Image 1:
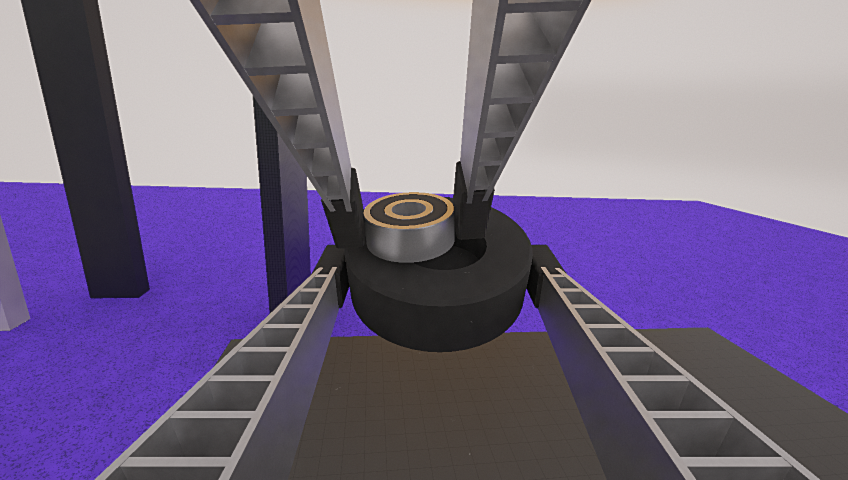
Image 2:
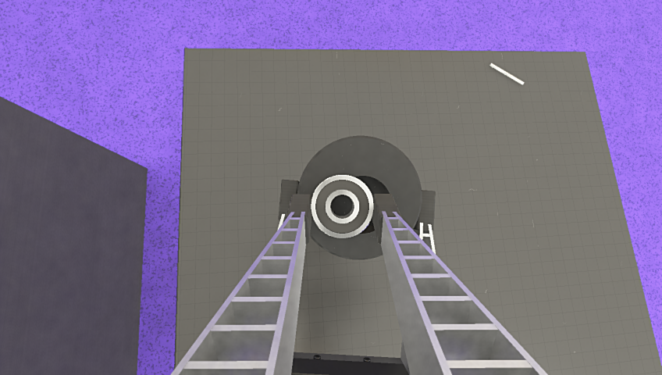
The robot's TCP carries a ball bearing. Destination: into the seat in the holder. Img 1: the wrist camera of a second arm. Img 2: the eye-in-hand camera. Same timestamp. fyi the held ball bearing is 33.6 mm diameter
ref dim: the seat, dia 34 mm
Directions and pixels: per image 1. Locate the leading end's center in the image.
[410, 239]
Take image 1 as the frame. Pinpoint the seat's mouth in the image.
[442, 242]
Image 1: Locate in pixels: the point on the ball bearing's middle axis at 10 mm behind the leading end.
[409, 215]
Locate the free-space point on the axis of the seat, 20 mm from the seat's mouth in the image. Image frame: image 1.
[444, 196]
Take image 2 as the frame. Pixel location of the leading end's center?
[341, 205]
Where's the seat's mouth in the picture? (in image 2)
[362, 204]
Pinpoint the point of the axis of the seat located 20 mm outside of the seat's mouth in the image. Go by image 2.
[367, 211]
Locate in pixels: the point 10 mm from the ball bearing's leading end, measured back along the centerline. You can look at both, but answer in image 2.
[342, 206]
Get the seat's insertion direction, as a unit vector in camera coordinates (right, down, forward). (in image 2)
[-0.03, -0.10, 0.99]
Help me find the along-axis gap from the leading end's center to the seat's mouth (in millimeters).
1.9
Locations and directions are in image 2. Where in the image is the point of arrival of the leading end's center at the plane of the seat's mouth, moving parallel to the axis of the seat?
[341, 204]
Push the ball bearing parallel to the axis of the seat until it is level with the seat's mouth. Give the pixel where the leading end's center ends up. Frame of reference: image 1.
[410, 243]
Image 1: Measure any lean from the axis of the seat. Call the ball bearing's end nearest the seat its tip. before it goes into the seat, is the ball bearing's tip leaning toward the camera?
yes
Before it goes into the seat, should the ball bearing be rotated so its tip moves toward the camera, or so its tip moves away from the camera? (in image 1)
It should be rotated so its tip moves away from the camera.
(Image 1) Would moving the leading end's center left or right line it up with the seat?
right
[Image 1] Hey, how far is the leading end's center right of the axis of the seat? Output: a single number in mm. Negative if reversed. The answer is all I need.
-12.3
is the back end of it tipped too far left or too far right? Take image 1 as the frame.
left
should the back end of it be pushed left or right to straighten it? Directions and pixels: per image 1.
right
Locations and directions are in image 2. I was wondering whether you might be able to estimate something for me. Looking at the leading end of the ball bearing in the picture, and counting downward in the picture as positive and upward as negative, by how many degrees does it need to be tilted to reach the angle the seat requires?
-5.8°
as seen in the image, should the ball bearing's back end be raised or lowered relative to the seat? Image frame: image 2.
it should be lowered.
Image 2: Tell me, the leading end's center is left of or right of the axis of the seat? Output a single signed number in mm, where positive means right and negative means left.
-12.3
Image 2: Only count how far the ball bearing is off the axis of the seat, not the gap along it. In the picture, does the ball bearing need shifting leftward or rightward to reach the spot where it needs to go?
It needs shifting rightward.
